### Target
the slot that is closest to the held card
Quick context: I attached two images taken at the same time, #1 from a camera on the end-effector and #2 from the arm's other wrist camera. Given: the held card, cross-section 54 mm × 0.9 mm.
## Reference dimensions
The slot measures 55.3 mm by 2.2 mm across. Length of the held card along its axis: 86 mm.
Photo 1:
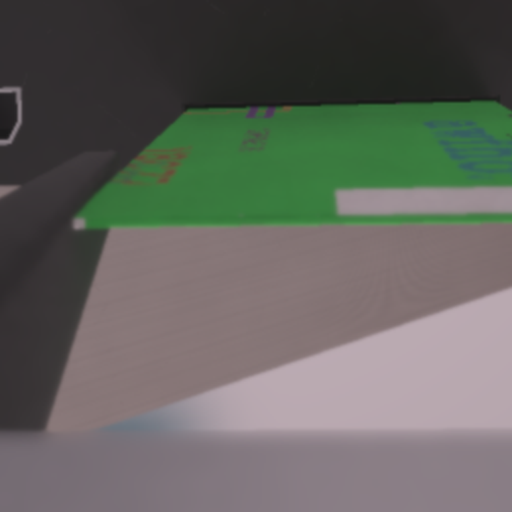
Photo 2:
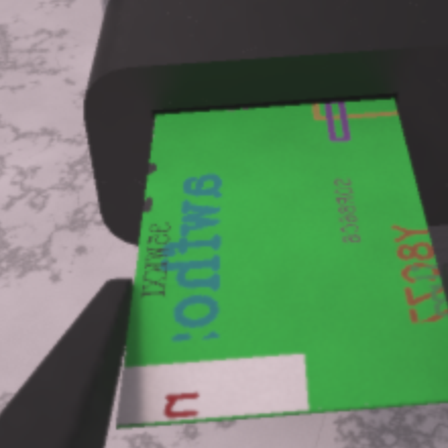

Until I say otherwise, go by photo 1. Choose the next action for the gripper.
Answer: It's lined up and straight, so push it straight in.
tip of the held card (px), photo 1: (338, 107)
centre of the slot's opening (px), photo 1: (337, 107)
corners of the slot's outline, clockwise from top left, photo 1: (185, 105), (495, 97), (496, 109), (185, 117)
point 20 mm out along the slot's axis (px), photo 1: (339, 122)
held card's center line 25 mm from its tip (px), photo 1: (342, 127)
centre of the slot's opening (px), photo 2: (276, 107)
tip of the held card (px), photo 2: (275, 108)
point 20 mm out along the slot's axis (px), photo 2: (280, 158)
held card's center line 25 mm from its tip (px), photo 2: (279, 174)
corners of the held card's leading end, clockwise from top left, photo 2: (162, 114), (387, 98), (387, 102), (162, 117)
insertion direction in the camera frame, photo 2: [-0.07, -0.48, 0.88]
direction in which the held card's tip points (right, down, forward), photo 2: [-0.06, -0.48, 0.88]
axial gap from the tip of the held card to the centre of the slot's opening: 0.3 mm
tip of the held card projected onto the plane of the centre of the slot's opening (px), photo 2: (275, 107)
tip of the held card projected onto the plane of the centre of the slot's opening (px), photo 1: (338, 107)
